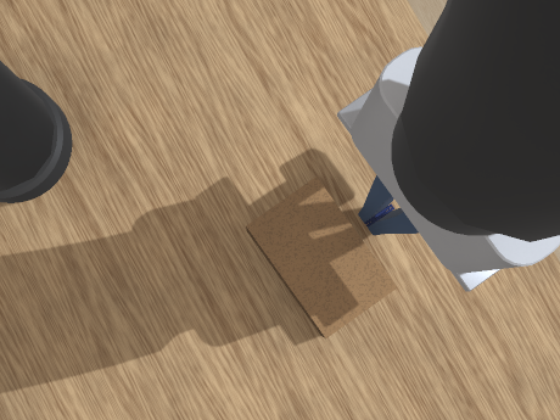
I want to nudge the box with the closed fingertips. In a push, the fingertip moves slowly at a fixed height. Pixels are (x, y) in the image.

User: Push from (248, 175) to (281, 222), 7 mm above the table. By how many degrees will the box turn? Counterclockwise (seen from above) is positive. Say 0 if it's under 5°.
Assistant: 0
